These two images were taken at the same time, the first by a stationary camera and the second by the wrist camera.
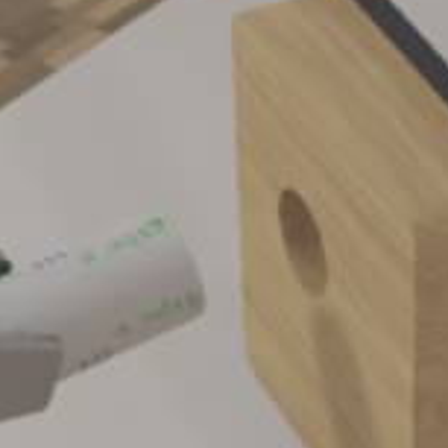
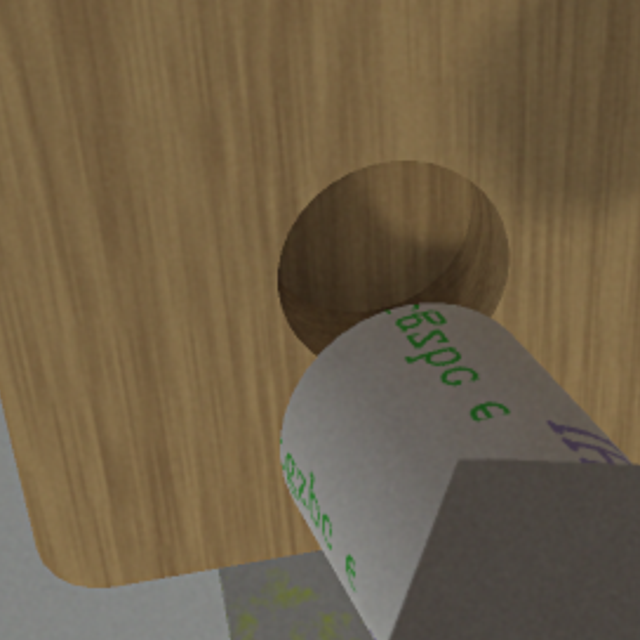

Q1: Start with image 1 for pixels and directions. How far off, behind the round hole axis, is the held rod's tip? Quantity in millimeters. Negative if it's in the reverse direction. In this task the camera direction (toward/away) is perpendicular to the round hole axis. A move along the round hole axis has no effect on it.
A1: -4.5
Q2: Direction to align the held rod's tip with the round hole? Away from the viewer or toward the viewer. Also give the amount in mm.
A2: 4.5 mm away
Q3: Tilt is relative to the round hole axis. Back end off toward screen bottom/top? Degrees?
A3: Toward screen bottom, 7°
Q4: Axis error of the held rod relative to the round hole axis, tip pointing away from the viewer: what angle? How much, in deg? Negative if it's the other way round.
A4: 0
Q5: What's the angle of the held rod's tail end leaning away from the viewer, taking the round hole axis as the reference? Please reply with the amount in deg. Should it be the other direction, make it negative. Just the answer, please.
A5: 0
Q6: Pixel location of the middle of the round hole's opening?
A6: [302, 243]
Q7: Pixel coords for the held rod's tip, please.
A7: [177, 262]
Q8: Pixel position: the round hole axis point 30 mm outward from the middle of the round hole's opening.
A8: [188, 279]
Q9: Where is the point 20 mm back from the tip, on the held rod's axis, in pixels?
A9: [102, 297]
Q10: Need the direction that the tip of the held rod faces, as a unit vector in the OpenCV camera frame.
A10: [0.87, -0.42, 0.27]
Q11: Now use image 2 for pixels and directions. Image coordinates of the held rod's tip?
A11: [414, 431]
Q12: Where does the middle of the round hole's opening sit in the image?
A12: [396, 273]
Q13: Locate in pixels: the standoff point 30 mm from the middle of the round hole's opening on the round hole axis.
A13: [466, 410]
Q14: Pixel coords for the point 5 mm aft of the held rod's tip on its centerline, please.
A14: [431, 455]
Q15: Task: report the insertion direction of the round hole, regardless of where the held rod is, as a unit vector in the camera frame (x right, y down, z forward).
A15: [-0.32, -0.62, 0.72]
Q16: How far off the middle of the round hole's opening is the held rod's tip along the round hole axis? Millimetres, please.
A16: 32.9 mm
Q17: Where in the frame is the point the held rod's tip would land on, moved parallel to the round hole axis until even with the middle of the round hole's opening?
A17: [342, 276]
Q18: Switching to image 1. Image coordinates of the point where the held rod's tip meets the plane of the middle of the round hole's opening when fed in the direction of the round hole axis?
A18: [303, 224]
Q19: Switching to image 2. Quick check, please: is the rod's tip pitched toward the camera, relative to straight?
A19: No
